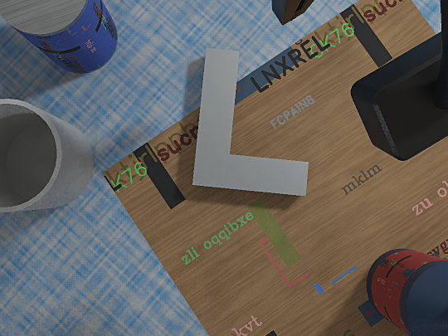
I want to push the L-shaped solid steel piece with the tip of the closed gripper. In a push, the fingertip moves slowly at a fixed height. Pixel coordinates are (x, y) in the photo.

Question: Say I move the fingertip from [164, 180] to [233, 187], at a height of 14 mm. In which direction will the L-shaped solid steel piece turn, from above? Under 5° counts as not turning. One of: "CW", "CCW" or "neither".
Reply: CCW

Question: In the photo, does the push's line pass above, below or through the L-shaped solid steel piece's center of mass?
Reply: Below it

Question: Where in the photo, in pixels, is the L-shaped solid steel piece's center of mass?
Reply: [234, 139]

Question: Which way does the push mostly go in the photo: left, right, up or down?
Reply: right
